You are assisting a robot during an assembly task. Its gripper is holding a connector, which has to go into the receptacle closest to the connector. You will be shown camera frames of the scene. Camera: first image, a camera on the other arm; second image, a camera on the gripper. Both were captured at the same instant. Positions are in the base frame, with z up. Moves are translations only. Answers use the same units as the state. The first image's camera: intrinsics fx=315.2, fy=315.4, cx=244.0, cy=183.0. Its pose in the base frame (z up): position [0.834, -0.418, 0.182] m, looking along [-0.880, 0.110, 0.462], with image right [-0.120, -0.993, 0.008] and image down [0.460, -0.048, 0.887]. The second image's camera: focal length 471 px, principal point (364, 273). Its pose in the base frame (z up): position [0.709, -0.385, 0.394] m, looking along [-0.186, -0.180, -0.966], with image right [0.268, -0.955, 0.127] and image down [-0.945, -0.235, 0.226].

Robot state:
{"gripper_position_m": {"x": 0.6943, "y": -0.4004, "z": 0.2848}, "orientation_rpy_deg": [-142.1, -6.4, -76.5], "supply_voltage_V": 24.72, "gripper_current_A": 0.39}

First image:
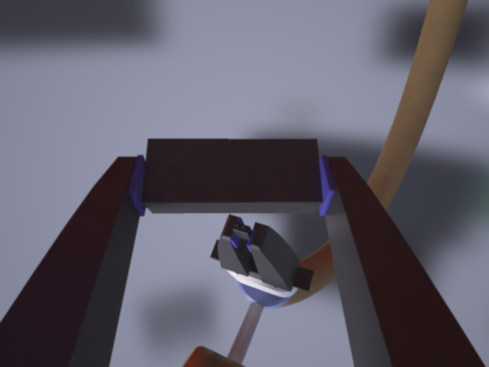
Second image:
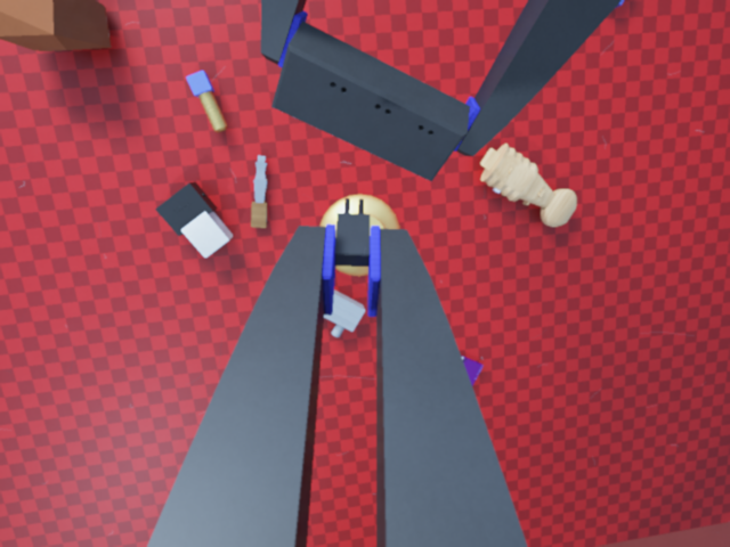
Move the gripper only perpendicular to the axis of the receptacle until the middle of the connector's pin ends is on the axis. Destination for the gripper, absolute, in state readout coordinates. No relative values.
{"x": 0.6942, "y": -0.4004, "z": 0.2847}
